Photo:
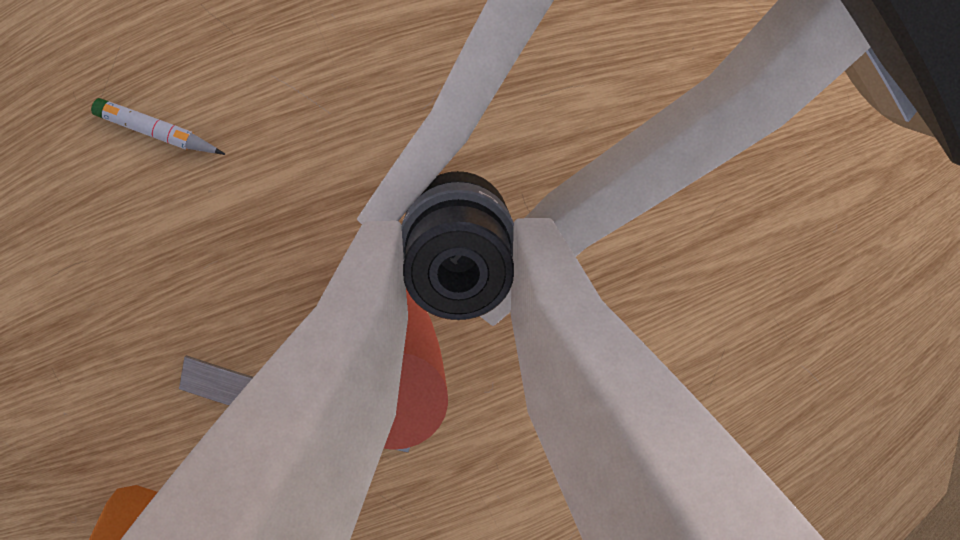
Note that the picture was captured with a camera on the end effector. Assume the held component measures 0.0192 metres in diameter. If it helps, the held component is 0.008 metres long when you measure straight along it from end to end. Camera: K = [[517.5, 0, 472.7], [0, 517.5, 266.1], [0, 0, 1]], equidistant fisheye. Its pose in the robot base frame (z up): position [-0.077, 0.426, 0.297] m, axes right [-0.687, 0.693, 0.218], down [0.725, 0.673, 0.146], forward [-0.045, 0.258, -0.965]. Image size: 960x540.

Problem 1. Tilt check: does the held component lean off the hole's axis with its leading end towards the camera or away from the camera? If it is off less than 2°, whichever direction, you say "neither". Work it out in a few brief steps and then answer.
If it were straight, the held component would be seen about 18° from end-on
It's seen about 26° from end-on
Its tail end leans 26 - 18 = 8° away from the camera, so its leading end points towards the camera
Answer: Towards
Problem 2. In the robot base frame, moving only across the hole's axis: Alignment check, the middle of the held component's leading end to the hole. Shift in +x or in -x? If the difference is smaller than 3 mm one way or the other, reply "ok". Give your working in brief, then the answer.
Move right ≈ 0.0 mm, along [-0.70, 0.69, 0.19]
Move away from the camera ≈ 0.0 mm, along [0.66, 0.73, -0.18]
x: 0.0 × -0.7 + 0.0 × 0.66 = 0.0 mm
Answer: ok
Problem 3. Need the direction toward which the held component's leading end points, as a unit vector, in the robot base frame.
[-0.35, -0.11, -0.93]
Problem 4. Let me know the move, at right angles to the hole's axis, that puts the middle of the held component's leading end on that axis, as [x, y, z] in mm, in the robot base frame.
[0.0, 0.0, 0.0]
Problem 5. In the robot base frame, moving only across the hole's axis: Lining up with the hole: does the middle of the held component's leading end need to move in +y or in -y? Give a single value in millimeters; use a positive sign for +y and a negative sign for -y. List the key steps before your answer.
Move right ≈ 0.0 mm, along [-0.70, 0.69, 0.19]
Move away from the camera ≈ 0.0 mm, along [0.66, 0.73, -0.18]
y: 0.0 × 0.69 + 0.0 × 0.73 = 0.0 mm
Answer: 0.0
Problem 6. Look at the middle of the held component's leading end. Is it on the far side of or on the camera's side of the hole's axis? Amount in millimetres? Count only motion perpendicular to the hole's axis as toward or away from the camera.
0.0 mm
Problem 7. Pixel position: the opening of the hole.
(458, 252)
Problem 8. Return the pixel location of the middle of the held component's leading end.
(458, 254)
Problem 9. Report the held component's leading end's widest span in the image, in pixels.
104 px
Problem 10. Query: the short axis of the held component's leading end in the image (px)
93 px
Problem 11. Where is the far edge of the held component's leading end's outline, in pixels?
(459, 299)
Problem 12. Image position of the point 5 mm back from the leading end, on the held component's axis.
(458, 267)
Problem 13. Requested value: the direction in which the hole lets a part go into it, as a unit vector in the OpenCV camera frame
[-0.03, -0.33, 0.94]
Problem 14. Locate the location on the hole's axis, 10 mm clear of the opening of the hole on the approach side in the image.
(458, 270)
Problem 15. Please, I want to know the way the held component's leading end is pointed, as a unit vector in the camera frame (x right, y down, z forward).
[-0.03, -0.47, 0.88]
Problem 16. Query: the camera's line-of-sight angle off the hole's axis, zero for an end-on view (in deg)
18°
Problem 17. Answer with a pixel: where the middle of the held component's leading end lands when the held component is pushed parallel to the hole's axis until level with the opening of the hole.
(458, 252)
